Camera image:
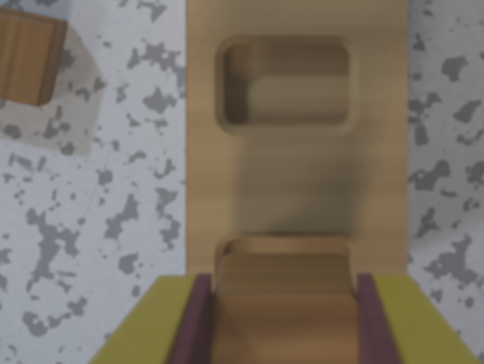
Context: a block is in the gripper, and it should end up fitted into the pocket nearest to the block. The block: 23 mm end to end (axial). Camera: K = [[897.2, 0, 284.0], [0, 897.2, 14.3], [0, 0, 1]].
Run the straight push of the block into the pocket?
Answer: Yes. It's lined up and straight, so push it straight in.
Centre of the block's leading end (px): (284, 293)
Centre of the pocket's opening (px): (287, 282)
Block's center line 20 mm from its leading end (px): (284, 332)
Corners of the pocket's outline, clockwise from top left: (222, 239), (351, 239), (351, 324), (222, 324)
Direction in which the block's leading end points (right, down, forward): [0.00, 0.00, 1.00]
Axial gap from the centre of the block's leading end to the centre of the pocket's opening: 8 mm
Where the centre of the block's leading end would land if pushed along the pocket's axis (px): (284, 280)
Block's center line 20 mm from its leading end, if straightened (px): (284, 332)
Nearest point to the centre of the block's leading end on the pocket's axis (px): (287, 295)
